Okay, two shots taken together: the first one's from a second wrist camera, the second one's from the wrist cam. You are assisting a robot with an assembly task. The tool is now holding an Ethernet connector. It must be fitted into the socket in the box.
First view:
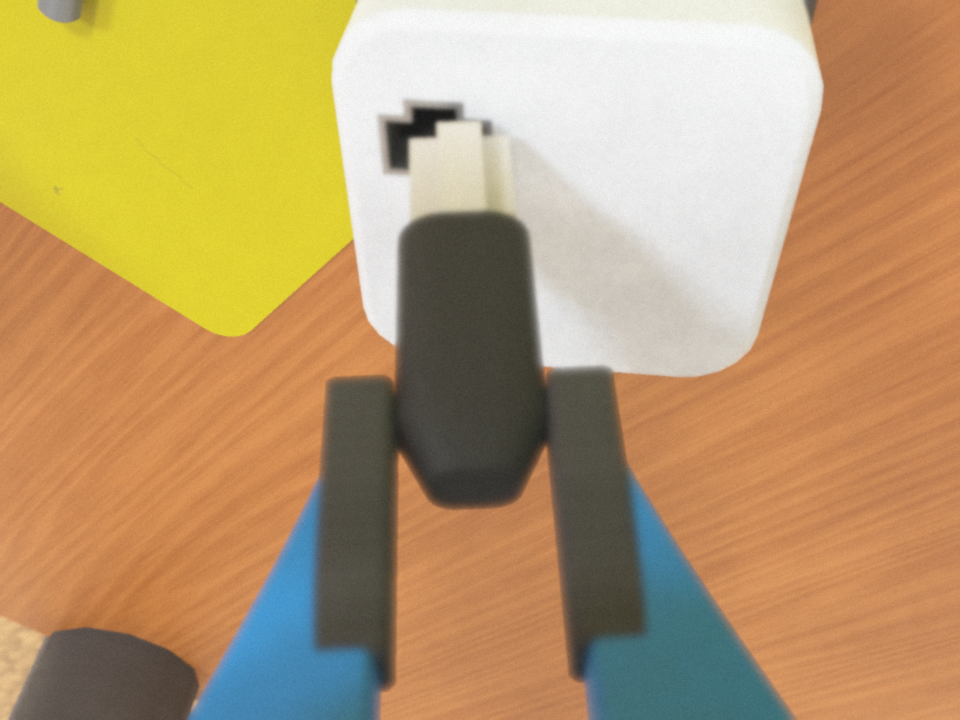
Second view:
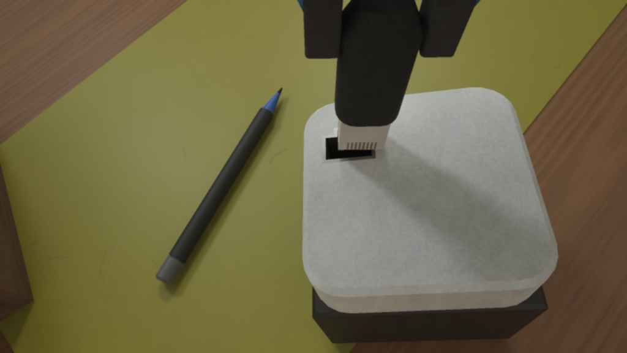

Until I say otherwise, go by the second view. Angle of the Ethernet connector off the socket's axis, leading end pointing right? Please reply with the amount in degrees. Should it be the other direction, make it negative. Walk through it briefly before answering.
Leading end at (360, 138)
30 mm back along its center line: (374, 61)
If it were straight, that would be at (349, 52)
The difference has a component of 23.1 px right
At about 5.08 px/mm, that's 23.1 / 5.08 = 4.5 mm
Its rear end leans asin(4.5 / 30) = 9° that way, so its leading end points left
Answer: -9
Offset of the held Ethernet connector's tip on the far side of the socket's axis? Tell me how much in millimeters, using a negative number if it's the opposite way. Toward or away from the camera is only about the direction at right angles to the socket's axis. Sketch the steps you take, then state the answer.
The second view: leading end at (360, 138), socket at (348, 146)
The first view: leading end at (460, 157), socket at (435, 147)
Let g be the gap along the axis, d the offset away from the second view's camera, and s the offset to the right in the second view
s ≈ 3.4 mm
In the second view it looks 1.5 mm out along the axis: 0.57 g + 0.82 d - 0.02 s = 1.5
In the first view it looks 0.3 mm out along the axis: 0.59 g - 0.77 d - 0.26 s = 0.3
Solving: g = 2.4 mm, d = 0.3 mm
Answer: 0.3
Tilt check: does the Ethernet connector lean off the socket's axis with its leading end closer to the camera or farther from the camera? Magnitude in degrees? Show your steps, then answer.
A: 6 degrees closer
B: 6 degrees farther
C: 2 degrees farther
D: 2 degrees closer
Leading end at (360, 138)
30 mm back along its center line: (374, 61)
If it were straight, that would be at (349, 52)
The difference has a component of 11.2 px closer to the camera
At about 3.62 px/mm, that's 11.2 / 3.62 = 3.1 mm
Its rear end leans asin(3.1 / 30) = 6° that way, so its leading end points farther from the camera
Answer: B
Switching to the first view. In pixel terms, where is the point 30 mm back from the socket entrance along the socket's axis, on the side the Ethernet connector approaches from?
(391, 319)
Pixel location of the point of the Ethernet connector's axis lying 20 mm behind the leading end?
(465, 281)
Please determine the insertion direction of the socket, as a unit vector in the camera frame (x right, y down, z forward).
[0.12, -0.73, 0.67]
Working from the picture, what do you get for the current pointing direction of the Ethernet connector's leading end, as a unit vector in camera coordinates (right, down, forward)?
[-0.04, -0.79, 0.61]
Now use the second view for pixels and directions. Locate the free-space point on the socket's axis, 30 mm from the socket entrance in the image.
(334, 65)
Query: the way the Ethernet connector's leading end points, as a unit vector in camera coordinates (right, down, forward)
[0.01, 0.43, 0.90]
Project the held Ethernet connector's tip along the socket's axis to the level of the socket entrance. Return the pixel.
(360, 144)
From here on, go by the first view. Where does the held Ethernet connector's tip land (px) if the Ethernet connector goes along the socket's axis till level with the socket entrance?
(462, 146)
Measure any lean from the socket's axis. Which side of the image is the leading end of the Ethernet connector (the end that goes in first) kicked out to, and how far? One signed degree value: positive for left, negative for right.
10°
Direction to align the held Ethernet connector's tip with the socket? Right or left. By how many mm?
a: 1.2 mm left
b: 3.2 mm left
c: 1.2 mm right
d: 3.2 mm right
b
